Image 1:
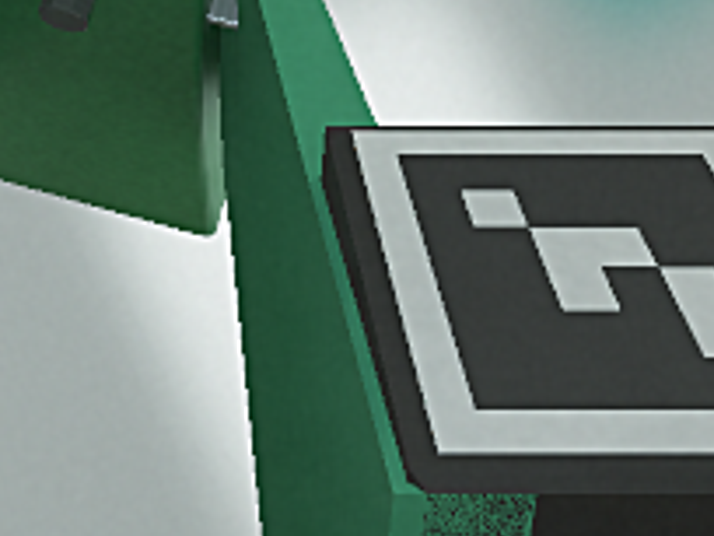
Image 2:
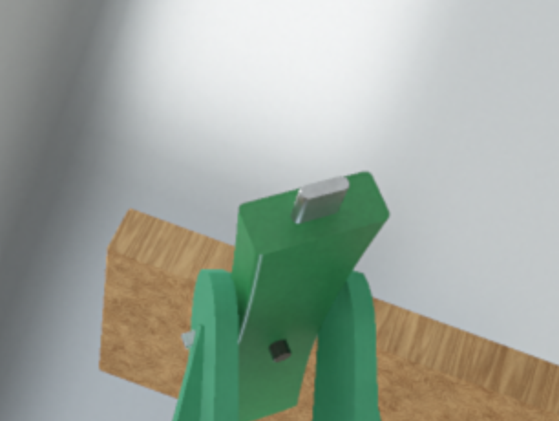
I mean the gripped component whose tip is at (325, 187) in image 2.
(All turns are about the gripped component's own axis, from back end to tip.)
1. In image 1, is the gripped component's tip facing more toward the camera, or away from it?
Away

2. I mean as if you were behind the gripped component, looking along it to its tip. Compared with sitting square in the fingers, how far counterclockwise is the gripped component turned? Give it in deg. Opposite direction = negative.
-16

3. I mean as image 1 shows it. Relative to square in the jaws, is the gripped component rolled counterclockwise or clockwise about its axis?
Clockwise

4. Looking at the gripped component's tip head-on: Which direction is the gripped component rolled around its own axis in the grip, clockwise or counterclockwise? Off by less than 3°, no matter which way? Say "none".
Counterclockwise
